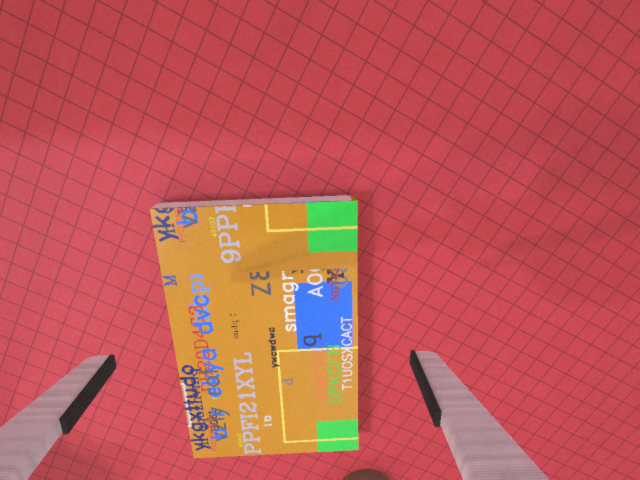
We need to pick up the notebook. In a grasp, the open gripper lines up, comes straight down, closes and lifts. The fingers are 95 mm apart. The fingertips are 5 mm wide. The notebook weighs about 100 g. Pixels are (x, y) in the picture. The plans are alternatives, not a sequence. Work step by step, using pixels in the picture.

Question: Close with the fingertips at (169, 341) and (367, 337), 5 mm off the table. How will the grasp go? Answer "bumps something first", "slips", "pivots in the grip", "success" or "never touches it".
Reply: Way in: clear.
The fingers overlap it by 7 mm from their tips.
Width at the pads: 84 mm
Once gripped, the pads press on it head-on.
Weight: about 100 g
Center of mass: (267, 337), 2 mm horizontally from the middle of where it's gripped
The pads can hold that.
Answer: success

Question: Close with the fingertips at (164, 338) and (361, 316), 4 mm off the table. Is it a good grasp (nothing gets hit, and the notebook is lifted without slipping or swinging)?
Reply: Way in: clear.
The fingers overlap it by 7 mm from their tips.
Width at the pads: 85 mm
Once gripped, the pads press on it about 5° from head-on.
Weight: about 100 g
Center of mass: (267, 337), 5 mm horizontally from the middle of where it's gripped
The pads can hold that.
Answer: Yes

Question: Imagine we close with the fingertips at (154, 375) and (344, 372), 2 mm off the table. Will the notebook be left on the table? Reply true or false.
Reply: Way in: a finger hits the notebook at (348, 386).
Answer: true

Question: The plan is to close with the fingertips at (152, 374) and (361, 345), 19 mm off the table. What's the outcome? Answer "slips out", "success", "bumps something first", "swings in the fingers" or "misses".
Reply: Way in: clear.
Between the pads: nothing. They close 7 mm short of it.
Answer: misses

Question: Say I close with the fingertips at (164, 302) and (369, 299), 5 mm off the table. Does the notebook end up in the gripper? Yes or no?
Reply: Way in: clear.
The fingers overlap it by 7 mm from their tips.
Width at the pads: 84 mm
Once gripped, the pads press on it head-on.
Weight: about 100 g
Center of mass: (267, 337), 18 mm horizontally from the middle of where it's gripped
The pads can hold that.
Answer: Yes
